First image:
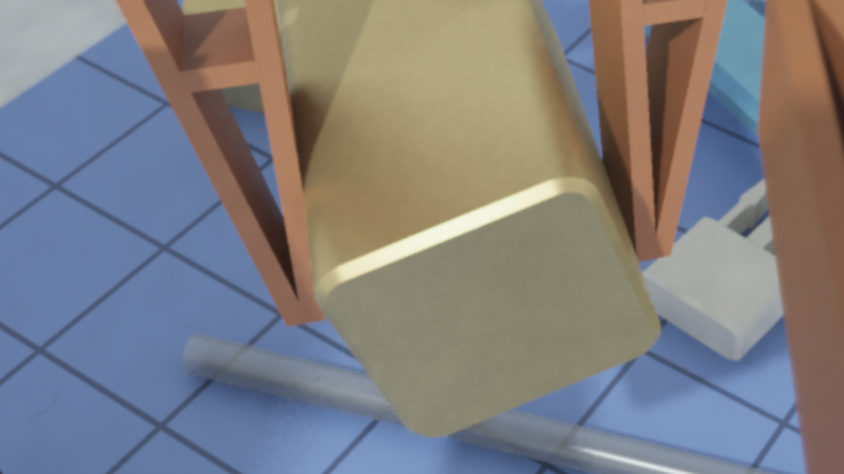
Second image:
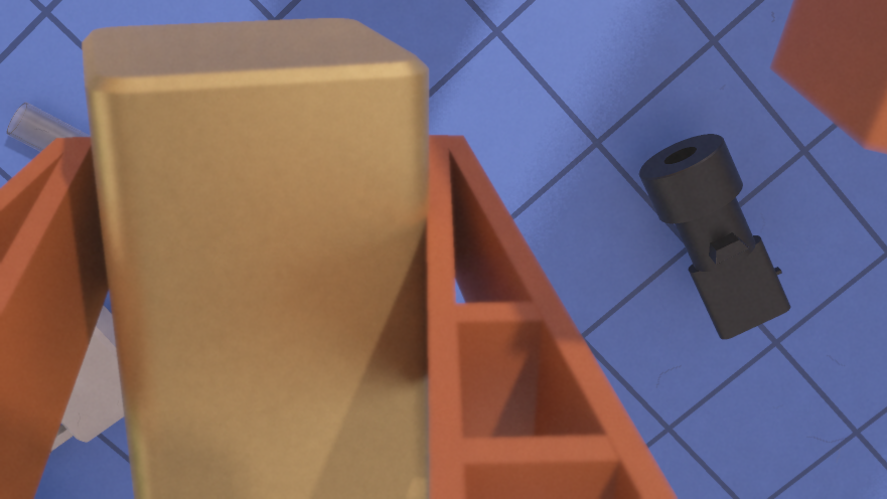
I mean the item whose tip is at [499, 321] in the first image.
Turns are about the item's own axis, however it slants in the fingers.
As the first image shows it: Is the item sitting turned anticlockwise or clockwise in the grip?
anticlockwise
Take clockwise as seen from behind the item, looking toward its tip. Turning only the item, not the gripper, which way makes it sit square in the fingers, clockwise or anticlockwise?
anticlockwise
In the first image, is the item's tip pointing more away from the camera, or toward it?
toward
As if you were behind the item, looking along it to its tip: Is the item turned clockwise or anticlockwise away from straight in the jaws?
clockwise
